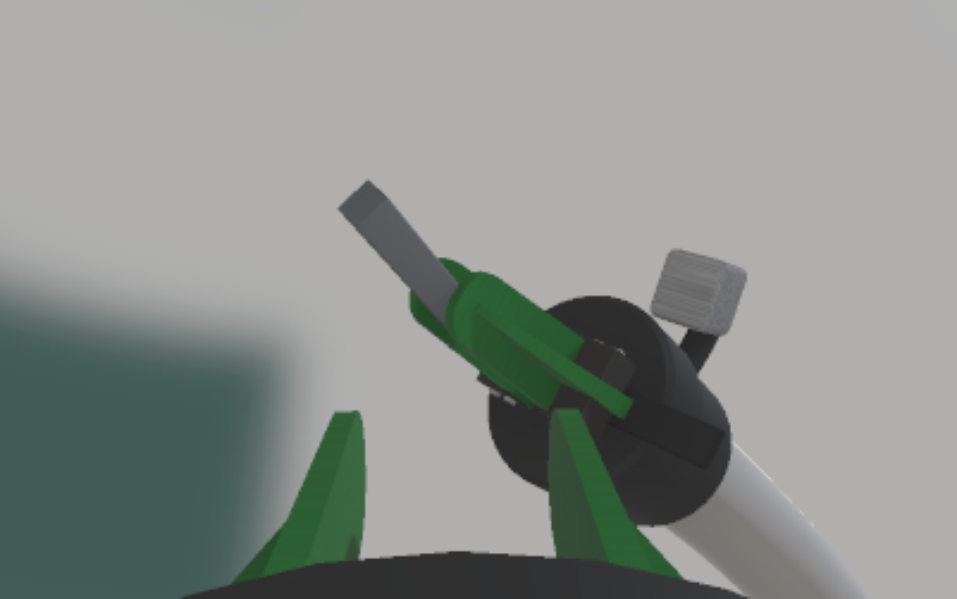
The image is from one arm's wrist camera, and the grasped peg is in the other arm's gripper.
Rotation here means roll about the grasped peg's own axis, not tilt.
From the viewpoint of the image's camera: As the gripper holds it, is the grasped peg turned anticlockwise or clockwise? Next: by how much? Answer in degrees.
clockwise, 15°
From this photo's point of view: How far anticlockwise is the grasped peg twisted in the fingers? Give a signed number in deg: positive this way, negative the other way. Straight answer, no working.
-15
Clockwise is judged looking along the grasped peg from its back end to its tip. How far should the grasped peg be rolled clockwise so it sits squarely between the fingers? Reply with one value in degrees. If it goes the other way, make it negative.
15
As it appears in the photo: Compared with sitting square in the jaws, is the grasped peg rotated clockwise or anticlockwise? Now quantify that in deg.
clockwise, 15°
